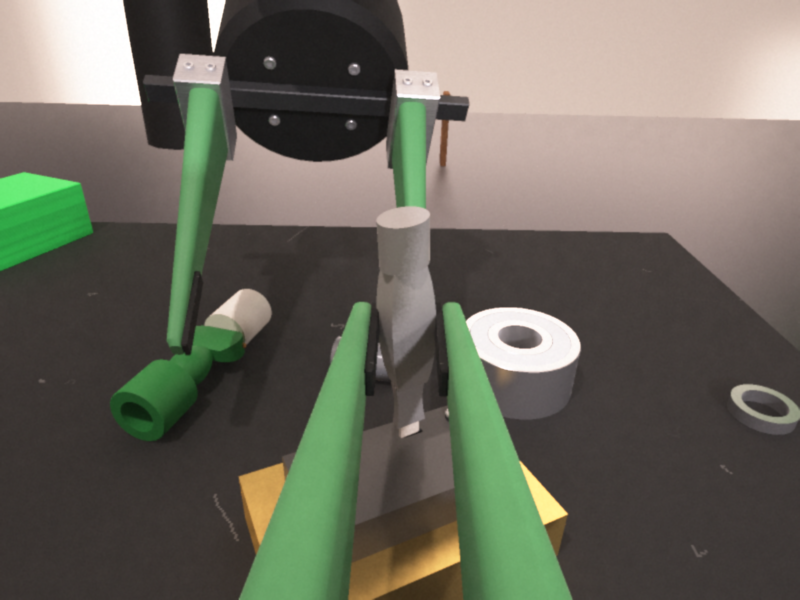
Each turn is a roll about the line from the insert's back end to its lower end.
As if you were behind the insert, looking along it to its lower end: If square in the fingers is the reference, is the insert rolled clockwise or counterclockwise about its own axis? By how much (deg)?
27° counterclockwise
